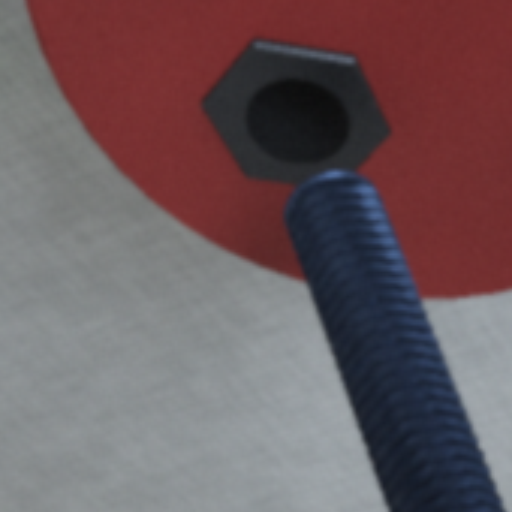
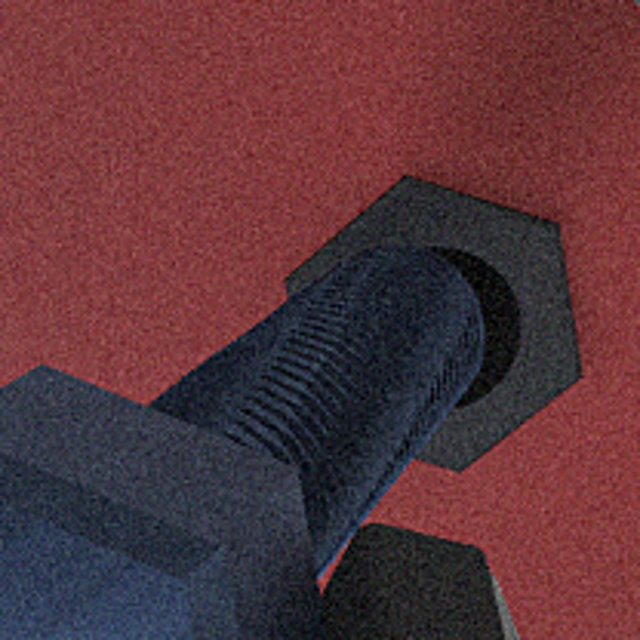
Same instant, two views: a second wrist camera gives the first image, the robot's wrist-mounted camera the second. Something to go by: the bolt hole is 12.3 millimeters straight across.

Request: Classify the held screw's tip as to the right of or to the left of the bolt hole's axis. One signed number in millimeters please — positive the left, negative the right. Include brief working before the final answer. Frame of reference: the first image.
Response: Tip at [331, 206], bolt hole at [298, 123]
Gap along the axis ≈ 10.9 mm
Pushed straight in, it lands at [328, 142]
Its miss has a component of 30.0 px to the right
Scale that way ≈ 8.49 px/mm
Offset = 30.0 / 8.49 = 3.5 mm
Answer: -3.5
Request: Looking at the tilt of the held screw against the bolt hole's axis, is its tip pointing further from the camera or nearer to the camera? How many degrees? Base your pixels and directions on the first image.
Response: nearer, 2°
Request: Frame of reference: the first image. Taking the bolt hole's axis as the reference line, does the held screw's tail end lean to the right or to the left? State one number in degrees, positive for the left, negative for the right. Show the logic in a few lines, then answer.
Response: Tip at [331, 206]
30 mm back along its center line: [407, 406]
If it were straight, that would be at [340, 406]
The difference has a component of 67.4 px to the right
At about 9.39 px/mm, that's 67.4 / 9.39 = 7.2 mm
Its tail end leans asin(7.2 / 30) = 14° that way, so its tip points to the left
Answer: -14
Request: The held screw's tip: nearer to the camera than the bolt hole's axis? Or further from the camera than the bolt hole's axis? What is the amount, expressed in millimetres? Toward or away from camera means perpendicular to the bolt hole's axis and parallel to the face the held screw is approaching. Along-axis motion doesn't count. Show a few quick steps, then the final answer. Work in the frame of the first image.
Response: The first image: tip at [331, 206], bolt hole at [298, 123]
The second image: tip at [397, 330], bolt hole at [434, 331]
Let g be the gap along the axis, d the offset away from the first image's camera, and s the offset to the right in the first image
s ≈ 3.5 mm
In the first image it looks 8.9 mm out along the axis: 0.63 g + 0.78 d - 0.01 s = 8.9
In the second image it looks -0.4 mm out along the axis: 0.29 g - 0.89 d - 0.35 s = -0.4
Solving: g = 10.9 mm, d = 2.6 mm
Answer: further, 2.6 mm
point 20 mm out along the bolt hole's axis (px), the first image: [301, 244]
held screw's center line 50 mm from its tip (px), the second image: [166, 557]
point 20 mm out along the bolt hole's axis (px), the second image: [447, 422]
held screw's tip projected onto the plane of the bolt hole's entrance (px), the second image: [393, 286]
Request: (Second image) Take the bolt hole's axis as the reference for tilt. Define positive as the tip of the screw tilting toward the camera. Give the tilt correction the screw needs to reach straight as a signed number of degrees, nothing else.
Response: 7
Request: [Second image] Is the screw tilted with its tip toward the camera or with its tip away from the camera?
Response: It's tilted 7° with its tip away from the camera.
